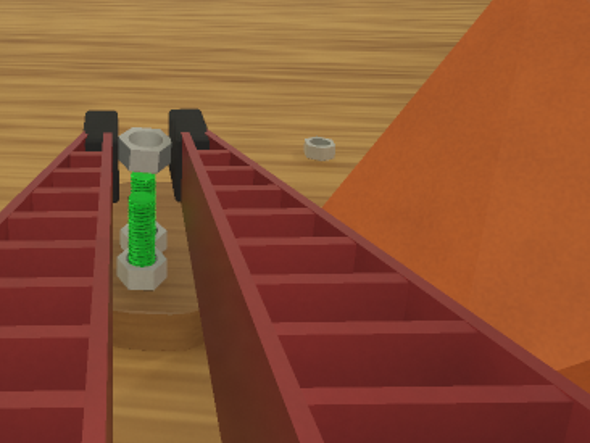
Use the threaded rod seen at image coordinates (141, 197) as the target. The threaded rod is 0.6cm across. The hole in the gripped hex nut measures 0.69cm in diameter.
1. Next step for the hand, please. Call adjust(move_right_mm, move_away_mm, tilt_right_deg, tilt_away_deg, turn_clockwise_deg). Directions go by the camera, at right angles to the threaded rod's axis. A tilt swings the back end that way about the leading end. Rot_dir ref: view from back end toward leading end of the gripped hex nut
adjust(-0.5, 4.8, -4, 5, 0)

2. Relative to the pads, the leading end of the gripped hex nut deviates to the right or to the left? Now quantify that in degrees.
left, 4.2 degrees

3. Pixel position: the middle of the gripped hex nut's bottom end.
(143, 161)

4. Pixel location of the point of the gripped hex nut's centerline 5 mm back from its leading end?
(145, 139)

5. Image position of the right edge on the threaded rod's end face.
(155, 197)

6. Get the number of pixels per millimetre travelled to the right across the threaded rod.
4.7

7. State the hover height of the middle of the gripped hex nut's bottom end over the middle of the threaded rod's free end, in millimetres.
10.7 mm

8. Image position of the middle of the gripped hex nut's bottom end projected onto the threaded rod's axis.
(141, 151)

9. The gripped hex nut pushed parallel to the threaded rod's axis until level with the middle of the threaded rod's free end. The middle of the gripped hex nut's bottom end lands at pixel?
(143, 208)
